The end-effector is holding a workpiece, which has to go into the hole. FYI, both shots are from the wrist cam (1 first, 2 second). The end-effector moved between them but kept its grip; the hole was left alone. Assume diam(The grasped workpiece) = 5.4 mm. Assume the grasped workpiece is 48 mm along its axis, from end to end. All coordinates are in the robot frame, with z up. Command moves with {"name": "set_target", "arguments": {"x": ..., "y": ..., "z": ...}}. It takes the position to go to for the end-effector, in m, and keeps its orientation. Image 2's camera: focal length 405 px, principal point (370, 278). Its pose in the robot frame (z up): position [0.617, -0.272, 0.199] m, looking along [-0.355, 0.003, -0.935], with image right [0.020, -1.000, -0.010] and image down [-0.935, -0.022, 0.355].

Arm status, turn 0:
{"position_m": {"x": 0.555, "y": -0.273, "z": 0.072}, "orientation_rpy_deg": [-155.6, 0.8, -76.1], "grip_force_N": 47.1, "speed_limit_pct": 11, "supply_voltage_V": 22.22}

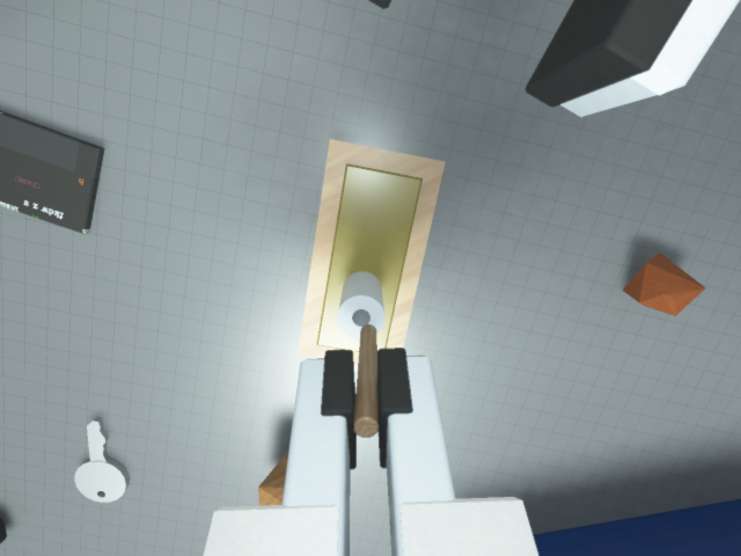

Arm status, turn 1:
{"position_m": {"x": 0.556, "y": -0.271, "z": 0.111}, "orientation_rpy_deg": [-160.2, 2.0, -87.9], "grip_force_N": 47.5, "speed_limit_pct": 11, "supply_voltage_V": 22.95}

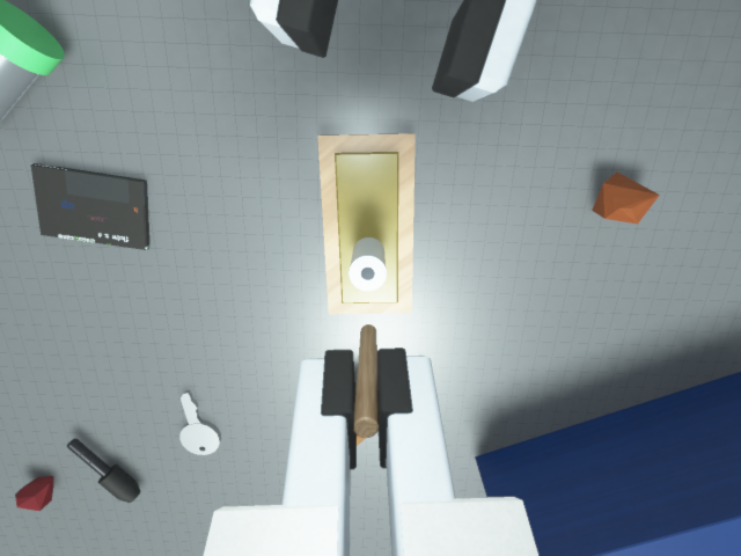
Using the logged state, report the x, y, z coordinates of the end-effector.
{"x": 0.556, "y": -0.271, "z": 0.111}
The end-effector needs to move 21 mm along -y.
{"name": "set_target", "arguments": {"x": 0.556, "y": -0.292, "z": 0.111}}
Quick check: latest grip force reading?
47.5 N
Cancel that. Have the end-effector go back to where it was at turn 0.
{"name": "set_target", "arguments": {"x": 0.555, "y": -0.273, "z": 0.072}}
